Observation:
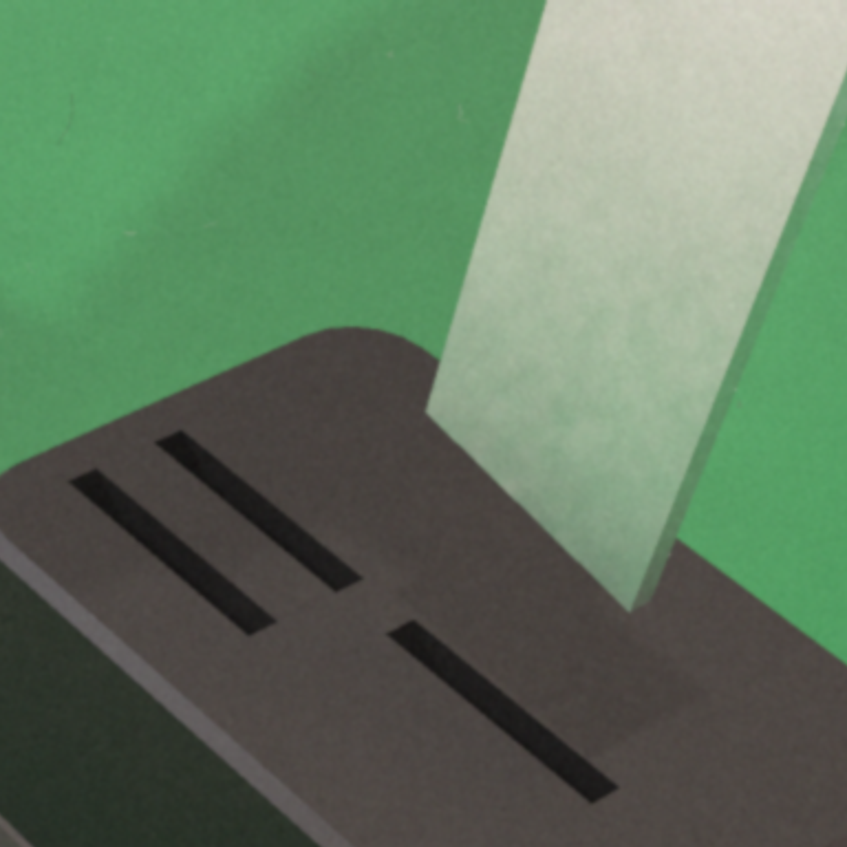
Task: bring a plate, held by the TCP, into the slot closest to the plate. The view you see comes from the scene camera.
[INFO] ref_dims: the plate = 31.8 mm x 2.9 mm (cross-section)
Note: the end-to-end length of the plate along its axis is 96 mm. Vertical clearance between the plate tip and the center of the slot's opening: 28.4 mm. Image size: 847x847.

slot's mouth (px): (500, 709)
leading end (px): (535, 506)
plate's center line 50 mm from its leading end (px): (668, 123)
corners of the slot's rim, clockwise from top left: (385, 633), (413, 619), (620, 787), (591, 804)
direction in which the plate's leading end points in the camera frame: [-0.17, 0.59, 0.79]
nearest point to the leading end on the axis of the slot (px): (535, 506)
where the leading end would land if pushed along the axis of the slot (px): (500, 708)
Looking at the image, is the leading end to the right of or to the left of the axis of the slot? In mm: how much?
0.0 mm
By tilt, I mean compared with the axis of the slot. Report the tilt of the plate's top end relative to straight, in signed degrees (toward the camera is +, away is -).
+6°
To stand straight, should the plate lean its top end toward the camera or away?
away
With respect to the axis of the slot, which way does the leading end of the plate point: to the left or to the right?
left
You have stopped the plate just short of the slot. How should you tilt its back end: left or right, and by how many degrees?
Left, 7°
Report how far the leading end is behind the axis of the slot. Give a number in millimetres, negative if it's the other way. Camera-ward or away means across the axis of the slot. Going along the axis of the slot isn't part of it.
+0.1
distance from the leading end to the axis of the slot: 0.1 mm
